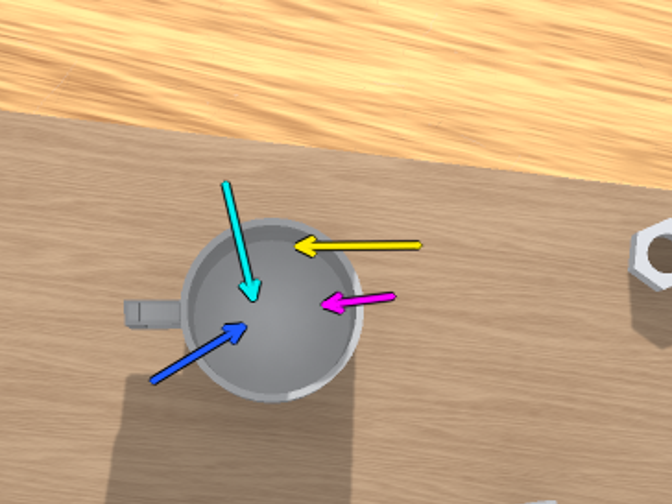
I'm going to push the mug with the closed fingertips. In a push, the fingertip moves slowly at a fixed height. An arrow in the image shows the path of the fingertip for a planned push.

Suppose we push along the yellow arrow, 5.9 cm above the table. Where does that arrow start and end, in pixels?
From (418, 245) to (298, 246)

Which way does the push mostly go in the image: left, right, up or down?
left

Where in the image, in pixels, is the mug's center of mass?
(260, 315)

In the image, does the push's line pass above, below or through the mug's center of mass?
Above it

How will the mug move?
It slides, and turns counterclockwise by about 20° (seen from above).
